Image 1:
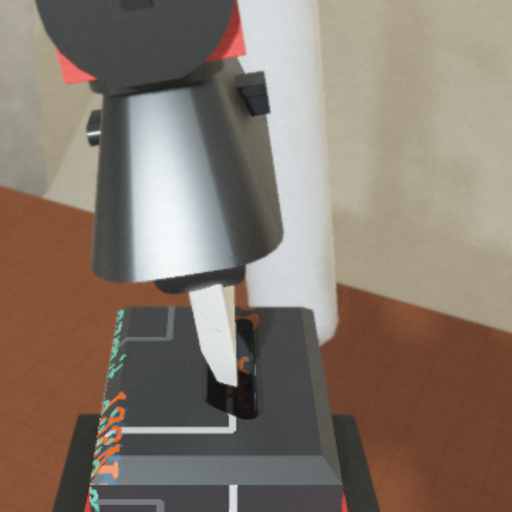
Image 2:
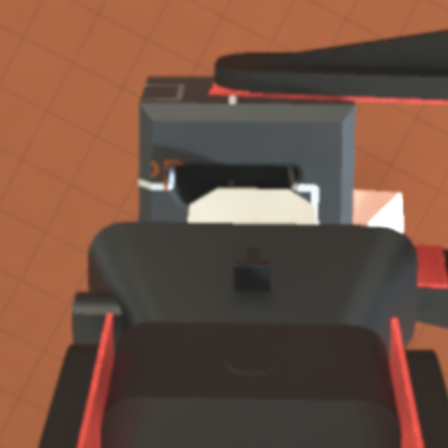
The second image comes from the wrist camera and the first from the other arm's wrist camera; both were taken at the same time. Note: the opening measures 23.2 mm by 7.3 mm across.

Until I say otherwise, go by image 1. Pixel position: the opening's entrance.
[231, 361]
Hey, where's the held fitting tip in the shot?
[226, 359]
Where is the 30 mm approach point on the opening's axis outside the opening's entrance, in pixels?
[232, 181]
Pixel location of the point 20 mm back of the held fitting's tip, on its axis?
[202, 238]
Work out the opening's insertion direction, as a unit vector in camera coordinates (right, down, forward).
[0.00, 0.92, 0.38]
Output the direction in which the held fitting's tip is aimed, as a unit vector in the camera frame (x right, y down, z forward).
[0.17, 0.92, 0.35]
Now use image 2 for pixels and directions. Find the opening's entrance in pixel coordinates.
[232, 186]
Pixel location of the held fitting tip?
[253, 197]
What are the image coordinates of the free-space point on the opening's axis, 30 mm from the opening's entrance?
[232, 249]
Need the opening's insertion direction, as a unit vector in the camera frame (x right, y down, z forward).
[-0.01, -0.08, 1.00]
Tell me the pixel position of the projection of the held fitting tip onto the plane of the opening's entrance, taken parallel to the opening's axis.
[252, 191]
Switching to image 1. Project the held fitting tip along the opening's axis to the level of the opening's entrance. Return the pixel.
[226, 377]
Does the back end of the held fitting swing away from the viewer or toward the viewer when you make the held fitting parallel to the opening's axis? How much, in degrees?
toward, 1°
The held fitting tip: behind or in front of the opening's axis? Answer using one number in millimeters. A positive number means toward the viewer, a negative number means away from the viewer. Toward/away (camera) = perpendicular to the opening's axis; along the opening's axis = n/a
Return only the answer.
+4
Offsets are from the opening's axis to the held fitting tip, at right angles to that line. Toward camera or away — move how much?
4 mm away from the camera.
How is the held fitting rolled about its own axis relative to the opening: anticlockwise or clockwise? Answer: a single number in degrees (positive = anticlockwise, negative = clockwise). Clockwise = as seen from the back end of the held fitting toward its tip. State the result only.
0
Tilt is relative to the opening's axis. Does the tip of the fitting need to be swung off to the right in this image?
No.
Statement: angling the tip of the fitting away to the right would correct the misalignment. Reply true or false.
false
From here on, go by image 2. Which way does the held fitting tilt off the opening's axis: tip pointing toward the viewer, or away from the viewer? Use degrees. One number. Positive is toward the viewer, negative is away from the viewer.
+10
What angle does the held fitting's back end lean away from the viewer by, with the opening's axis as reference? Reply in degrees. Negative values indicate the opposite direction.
+10
